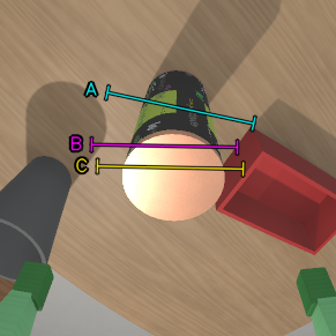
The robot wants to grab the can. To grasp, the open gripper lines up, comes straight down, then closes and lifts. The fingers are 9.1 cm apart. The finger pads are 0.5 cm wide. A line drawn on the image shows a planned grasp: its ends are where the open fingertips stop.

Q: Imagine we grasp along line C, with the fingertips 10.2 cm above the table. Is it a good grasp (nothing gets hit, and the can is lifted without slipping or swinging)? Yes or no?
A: Yes
